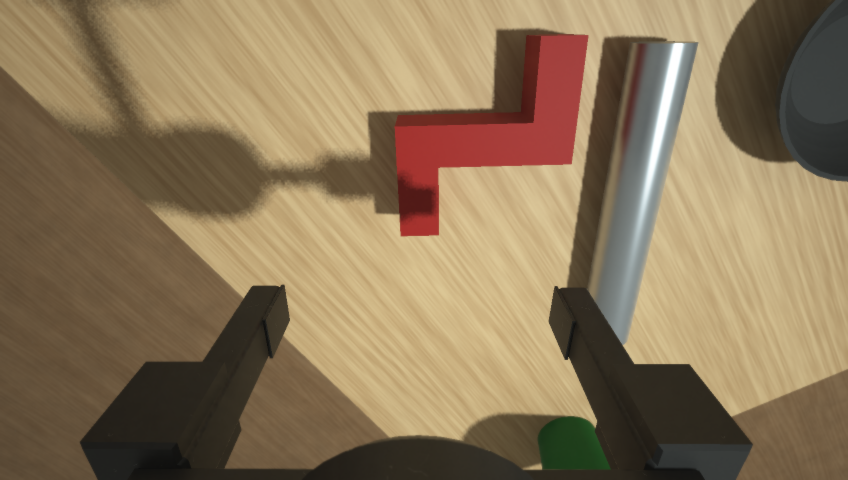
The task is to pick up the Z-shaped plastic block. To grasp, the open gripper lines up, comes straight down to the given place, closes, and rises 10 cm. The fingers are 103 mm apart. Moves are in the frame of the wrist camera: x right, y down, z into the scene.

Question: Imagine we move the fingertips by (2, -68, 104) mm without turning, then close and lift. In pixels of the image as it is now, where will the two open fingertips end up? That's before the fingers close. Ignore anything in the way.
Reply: (343, 170) and (506, 172)

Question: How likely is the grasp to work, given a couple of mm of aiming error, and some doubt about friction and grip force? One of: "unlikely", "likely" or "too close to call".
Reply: likely
